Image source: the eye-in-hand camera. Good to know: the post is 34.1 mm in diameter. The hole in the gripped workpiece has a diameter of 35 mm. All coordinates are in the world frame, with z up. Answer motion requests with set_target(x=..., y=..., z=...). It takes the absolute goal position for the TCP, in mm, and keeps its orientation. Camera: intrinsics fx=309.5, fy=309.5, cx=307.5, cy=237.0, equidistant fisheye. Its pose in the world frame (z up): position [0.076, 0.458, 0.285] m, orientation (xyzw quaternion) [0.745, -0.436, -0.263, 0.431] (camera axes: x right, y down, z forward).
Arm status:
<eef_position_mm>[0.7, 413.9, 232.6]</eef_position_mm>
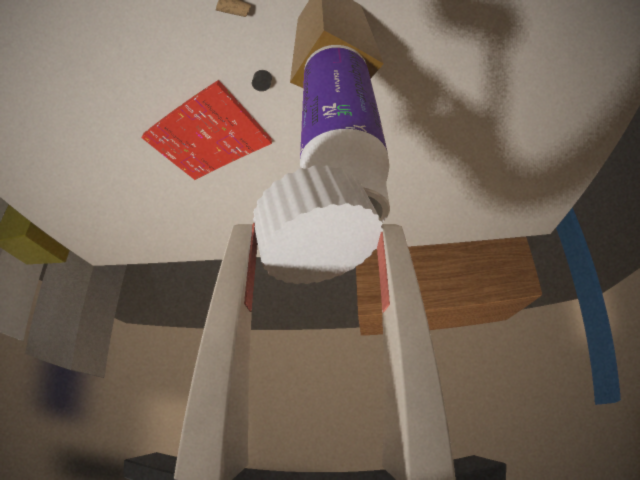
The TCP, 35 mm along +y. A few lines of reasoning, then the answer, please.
Now at [0.7, 413.9, 232.6]
Move by [0.0, 35.0, 0.0]
x: 0.7 + 0.0 = 0.7
y: 413.9 + 35.0 = 448.9
z: 232.6 + 0.0 = 232.6
Answer: set_target(x=0.7, y=448.9, z=232.6)
